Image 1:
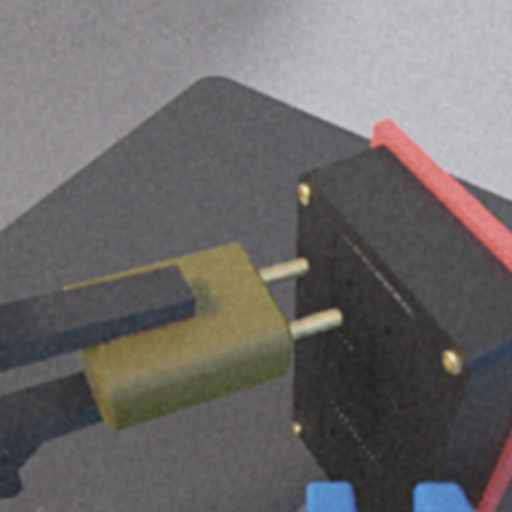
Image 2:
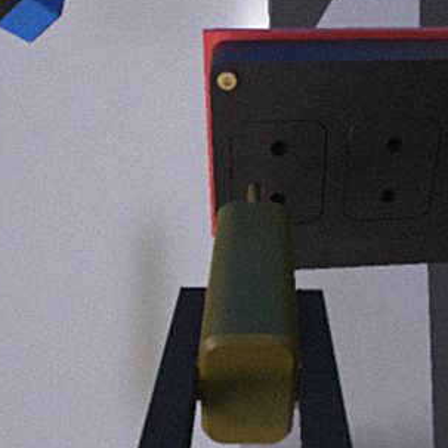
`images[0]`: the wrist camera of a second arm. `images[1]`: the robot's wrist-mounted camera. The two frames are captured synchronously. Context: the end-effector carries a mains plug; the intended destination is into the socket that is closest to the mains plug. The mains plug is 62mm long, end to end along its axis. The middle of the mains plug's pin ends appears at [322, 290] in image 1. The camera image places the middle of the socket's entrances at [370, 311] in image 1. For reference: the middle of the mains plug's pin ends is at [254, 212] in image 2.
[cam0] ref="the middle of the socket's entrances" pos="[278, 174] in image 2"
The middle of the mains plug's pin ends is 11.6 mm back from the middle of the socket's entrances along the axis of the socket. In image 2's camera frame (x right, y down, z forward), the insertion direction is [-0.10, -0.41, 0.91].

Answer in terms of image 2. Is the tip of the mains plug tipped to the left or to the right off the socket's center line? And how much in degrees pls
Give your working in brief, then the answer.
Tip at [254, 212]
50 mm back along its center line: [249, 348]
If it were straight, that would be at [265, 334]
The difference has a component of 17.7 px to the left
At about 4.45 px/mm, that's 17.7 / 4.45 = 4.0 mm
Its rear end leans asin(4.0 / 50) = 5° that way, so its tip points to the right
=> 5 degrees right

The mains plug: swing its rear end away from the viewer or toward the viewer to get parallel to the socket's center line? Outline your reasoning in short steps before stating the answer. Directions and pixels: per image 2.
Tip at [254, 212]
50 mm back along its center line: [249, 348]
If it were straight, that would be at [265, 334]
The difference has a component of 12.2 px away from the viewer
At about 3.32 px/mm, that's 12.2 / 3.32 = 3.7 mm
Its rear end leans asin(3.7 / 50) = 4° that way, so its tip points toward the viewer
=> toward

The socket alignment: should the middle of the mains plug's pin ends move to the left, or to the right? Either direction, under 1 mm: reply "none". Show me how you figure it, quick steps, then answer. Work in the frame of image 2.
Tip at [254, 212], socket at [278, 174]
Gap along the axis ≈ 11.6 mm
Pushed straight in, it lands at [253, 193]
Its miss has a component of 27.8 px to the left
Scale that way ≈ 3.05 px/mm
Offset = 27.8 / 3.05 = 9.1 mm
=> right

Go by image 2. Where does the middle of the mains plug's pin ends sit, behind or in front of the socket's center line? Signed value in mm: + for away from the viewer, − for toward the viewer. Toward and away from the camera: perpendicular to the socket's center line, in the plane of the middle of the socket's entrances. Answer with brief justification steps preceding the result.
Image 2: tip at [254, 212], socket at [278, 174]
Image 1: tip at [322, 290], socket at [370, 311]
Let g be the gap along the axis, d the offset away from image 2's camera, and s the offset to the right in image 2
s ≈ -9.1 mm
In image 2 it looks 10.2 mm out along the axis: 0.49 g + 0.87 d + 0.05 s = 10.2
In image 1 it looks 9.2 mm out along the axis: 0.91 g + 0.28 d + 0.32 s = 9.2
Solving: g = 11.5 mm, d = 5.7 mm
=> 5.7
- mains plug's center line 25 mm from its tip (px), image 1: [232, 316]
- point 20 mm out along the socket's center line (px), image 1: [306, 340]
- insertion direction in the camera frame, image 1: [0.85, -0.40, 0.33]
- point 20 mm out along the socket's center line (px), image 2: [284, 207]
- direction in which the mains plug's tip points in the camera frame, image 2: [-0.03, -0.48, 0.88]
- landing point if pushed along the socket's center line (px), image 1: [359, 274]

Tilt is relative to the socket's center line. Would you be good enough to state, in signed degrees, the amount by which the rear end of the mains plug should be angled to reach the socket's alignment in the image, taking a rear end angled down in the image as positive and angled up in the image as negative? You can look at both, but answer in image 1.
+6°

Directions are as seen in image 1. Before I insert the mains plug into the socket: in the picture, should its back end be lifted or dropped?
Dropped
